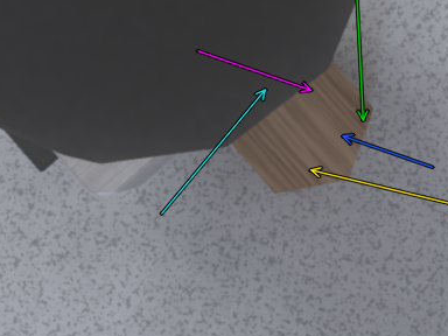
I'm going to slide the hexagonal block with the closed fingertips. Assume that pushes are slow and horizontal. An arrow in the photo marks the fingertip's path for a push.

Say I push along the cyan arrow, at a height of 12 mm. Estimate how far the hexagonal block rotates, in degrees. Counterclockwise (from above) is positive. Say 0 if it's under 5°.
-35
